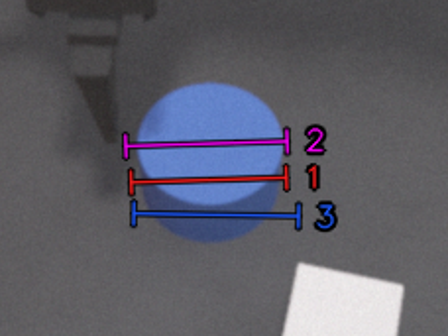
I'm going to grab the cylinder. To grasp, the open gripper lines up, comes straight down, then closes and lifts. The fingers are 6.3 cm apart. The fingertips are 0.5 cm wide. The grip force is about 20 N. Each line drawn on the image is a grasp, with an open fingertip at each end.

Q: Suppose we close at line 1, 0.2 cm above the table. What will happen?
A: It's held firmly, and lifts cleanly.
